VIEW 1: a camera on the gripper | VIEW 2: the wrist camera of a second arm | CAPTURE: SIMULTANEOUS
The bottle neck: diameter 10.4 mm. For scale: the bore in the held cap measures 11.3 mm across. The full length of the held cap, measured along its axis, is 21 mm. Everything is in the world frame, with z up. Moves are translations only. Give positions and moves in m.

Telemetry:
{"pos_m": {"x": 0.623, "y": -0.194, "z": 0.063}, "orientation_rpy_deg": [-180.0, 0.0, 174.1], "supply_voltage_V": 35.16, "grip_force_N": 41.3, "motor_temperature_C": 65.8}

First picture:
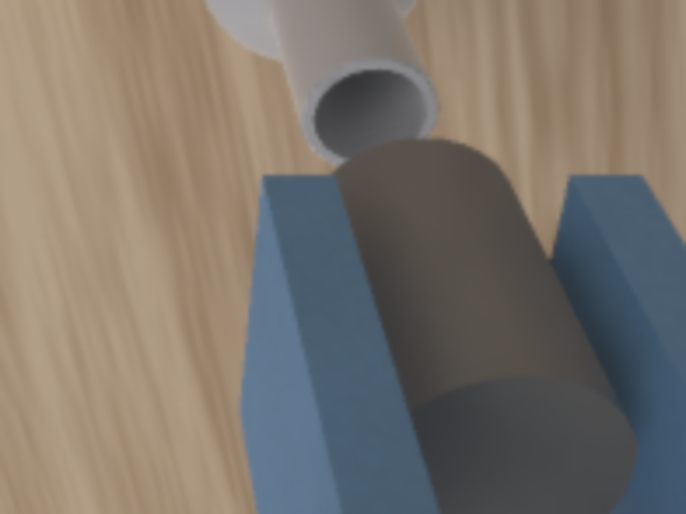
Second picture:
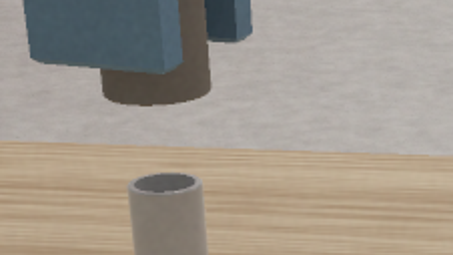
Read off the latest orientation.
[-180.0, 0.0, 174.1]

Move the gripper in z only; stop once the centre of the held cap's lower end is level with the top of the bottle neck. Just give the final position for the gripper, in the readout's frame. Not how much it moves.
{"x": 0.623, "y": -0.194, "z": 0.050}
